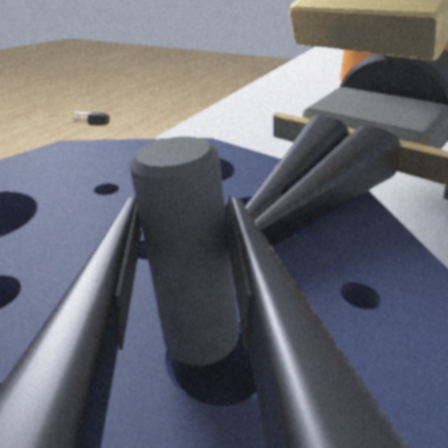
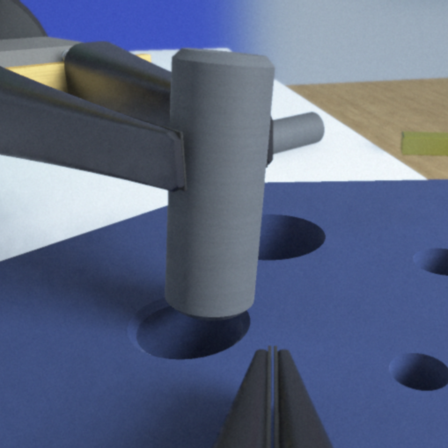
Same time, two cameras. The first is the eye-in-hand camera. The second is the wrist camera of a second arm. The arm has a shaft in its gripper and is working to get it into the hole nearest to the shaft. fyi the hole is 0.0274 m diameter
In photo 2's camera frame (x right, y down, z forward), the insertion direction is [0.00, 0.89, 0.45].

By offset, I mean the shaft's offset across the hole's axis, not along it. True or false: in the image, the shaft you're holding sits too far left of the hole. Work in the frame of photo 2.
False
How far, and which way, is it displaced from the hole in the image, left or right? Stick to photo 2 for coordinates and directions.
5 mm right
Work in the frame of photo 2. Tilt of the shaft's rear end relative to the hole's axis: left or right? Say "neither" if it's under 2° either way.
Right
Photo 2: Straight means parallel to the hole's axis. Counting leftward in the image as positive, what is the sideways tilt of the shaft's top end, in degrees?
-6.4°
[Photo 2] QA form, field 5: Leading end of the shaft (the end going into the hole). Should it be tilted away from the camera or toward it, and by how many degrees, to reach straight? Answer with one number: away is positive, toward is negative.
4.3°
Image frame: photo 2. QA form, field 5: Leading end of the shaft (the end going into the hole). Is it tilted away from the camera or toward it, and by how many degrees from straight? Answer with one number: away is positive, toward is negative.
-4.3°
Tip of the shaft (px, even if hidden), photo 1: [201, 337]
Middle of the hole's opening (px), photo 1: [218, 357]
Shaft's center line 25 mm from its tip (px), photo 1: [191, 268]
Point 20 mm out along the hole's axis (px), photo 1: [220, 303]
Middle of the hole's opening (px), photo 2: [189, 322]
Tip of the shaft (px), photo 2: [209, 303]
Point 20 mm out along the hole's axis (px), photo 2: [183, 253]
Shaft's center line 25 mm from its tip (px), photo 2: [215, 210]
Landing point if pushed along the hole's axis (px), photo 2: [210, 319]
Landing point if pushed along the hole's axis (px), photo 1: [201, 349]
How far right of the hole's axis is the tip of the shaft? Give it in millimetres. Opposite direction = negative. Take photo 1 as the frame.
-5
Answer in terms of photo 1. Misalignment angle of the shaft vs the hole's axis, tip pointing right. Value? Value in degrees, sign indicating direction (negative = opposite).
7.7
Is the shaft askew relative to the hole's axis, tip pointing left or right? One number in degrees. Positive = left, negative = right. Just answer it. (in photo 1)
-7.7
